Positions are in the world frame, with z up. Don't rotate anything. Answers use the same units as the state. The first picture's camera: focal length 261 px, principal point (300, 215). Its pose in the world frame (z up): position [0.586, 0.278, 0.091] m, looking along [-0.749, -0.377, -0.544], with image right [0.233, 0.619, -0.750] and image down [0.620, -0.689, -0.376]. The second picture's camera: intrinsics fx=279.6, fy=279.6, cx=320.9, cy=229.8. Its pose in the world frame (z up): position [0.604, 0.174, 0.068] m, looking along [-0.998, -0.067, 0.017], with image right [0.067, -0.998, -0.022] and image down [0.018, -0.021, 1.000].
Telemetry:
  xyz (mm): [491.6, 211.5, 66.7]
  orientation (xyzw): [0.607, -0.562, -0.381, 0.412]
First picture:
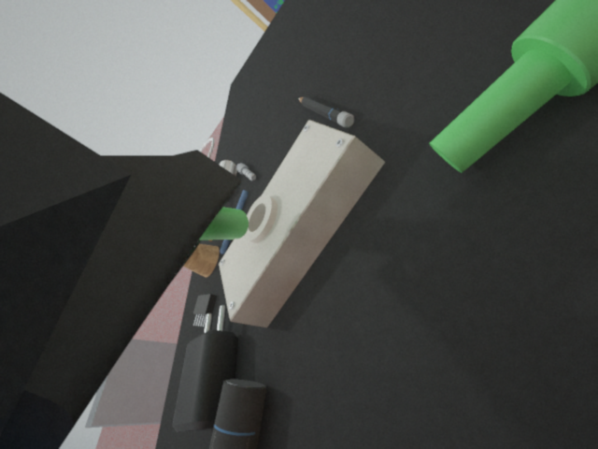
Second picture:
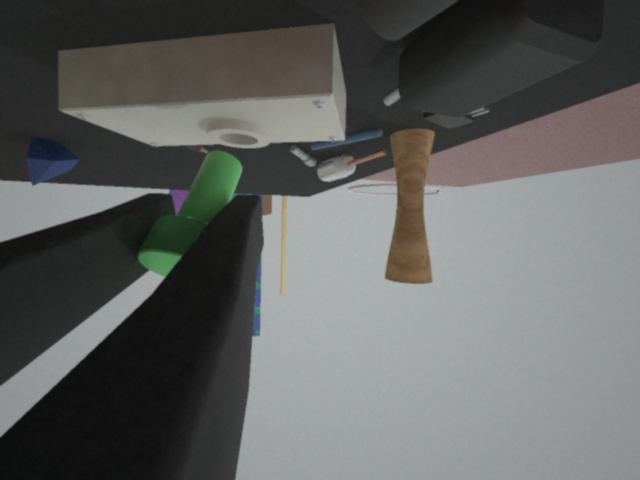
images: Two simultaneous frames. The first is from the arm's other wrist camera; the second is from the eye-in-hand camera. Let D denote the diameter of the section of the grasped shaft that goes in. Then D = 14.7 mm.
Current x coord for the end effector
491.6 mm
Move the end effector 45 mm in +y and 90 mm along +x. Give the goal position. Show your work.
Now at [491.6, 211.5, 66.7]
Move by [90.0, 45.0, 0.0]
x: 491.6 + 90.0 = 581.6
y: 211.5 + 45.0 = 256.5
z: 66.7 + 0.0 = 66.7
Answer: [581.6, 256.5, 66.7]
